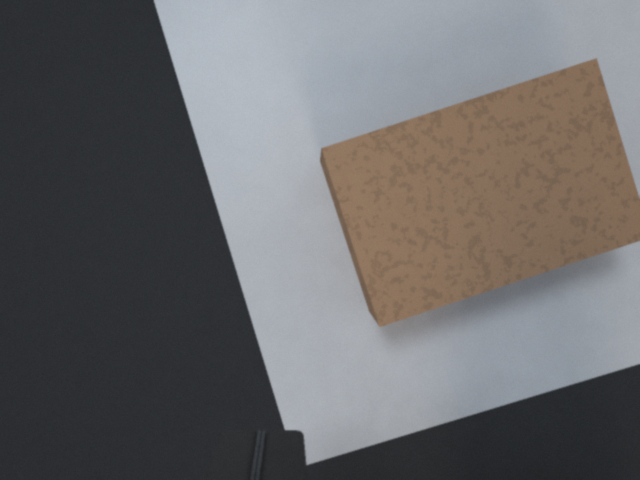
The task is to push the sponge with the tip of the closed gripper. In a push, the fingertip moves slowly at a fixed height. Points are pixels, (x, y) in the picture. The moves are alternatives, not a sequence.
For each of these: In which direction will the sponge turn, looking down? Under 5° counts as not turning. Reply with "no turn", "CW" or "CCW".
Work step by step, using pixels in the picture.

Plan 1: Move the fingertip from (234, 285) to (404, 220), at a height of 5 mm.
Center of mass: (472, 196)
The line of the push goes through the center of mass.
That leaves almost no lever to turn it.
Answer: no turn

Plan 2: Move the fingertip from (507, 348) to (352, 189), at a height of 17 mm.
Center of mass: (472, 196)
Looking along the push, its line passes 30 mm left of the center of mass.
Pushing on the left turns it clockwise.
Answer: CW
